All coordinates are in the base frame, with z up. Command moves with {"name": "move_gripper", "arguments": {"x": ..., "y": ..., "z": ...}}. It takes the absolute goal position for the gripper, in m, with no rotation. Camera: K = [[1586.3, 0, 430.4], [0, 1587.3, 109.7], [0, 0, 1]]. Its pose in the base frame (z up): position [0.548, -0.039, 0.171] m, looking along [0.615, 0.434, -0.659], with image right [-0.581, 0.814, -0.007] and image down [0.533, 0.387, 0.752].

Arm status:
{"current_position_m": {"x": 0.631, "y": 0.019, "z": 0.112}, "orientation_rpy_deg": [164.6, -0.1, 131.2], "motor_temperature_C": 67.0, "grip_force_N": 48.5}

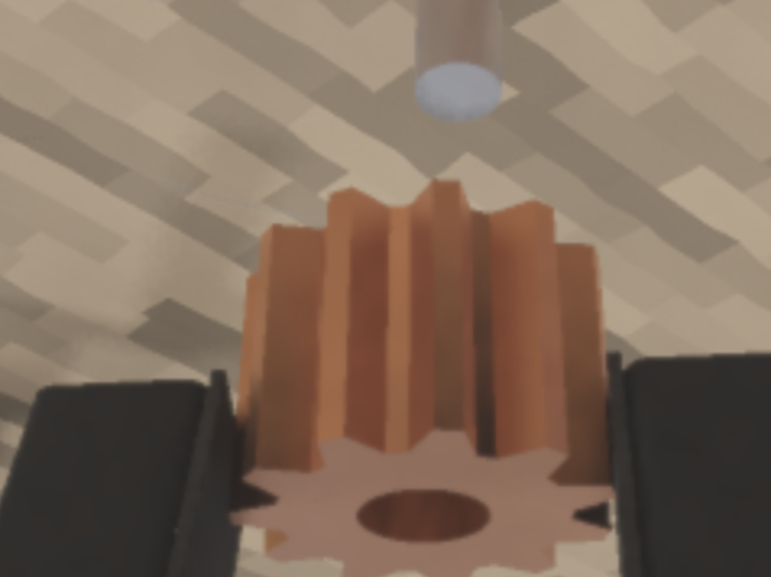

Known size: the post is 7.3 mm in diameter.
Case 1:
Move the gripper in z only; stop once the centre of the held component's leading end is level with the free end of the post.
{"name": "move_gripper", "arguments": {"x": 0.631, "y": 0.019, "z": 0.096}}
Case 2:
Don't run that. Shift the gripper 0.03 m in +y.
{"name": "move_gripper", "arguments": {"x": 0.631, "y": 0.049, "z": 0.112}}
